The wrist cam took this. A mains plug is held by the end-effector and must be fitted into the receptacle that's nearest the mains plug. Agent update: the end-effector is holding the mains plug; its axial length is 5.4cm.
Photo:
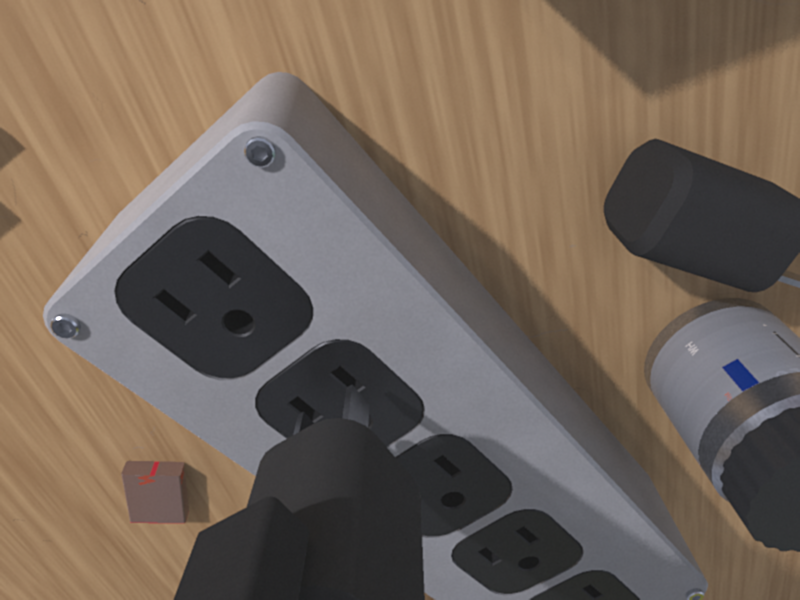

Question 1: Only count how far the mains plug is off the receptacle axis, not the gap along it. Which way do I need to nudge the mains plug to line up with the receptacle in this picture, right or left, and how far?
Left, 1 mm

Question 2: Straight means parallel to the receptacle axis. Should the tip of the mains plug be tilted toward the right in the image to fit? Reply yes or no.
no

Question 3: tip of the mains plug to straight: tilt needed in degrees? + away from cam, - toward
-4.4°

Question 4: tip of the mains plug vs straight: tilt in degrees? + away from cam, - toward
+4.4°

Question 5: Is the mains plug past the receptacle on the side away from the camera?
No

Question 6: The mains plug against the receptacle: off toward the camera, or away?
toward the camera

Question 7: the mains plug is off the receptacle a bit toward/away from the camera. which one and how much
toward, 1 mm

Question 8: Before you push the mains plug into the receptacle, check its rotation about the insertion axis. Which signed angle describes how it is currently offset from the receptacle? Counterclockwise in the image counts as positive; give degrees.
-5.8°

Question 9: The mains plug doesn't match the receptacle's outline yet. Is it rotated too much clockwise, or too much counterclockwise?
It's rotated too much clockwise.
